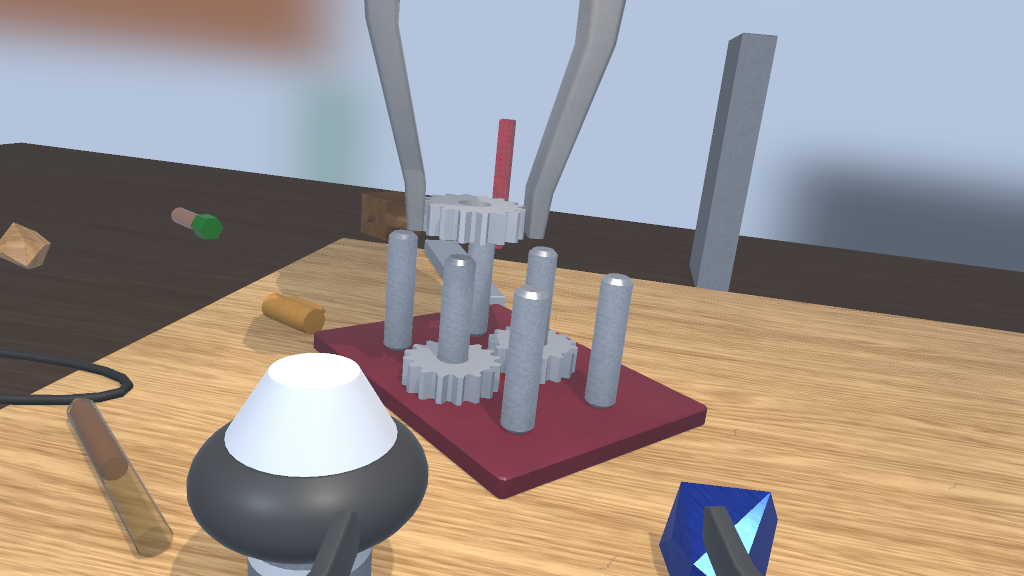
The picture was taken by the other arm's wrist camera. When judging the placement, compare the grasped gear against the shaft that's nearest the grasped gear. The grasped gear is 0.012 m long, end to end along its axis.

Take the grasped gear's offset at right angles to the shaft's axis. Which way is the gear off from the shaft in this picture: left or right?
right
